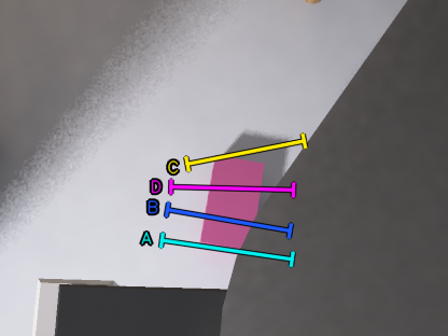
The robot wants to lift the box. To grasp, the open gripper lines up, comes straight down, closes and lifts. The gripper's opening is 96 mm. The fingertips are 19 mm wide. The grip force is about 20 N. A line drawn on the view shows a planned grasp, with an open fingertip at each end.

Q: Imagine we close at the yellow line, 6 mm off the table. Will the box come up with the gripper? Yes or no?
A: No
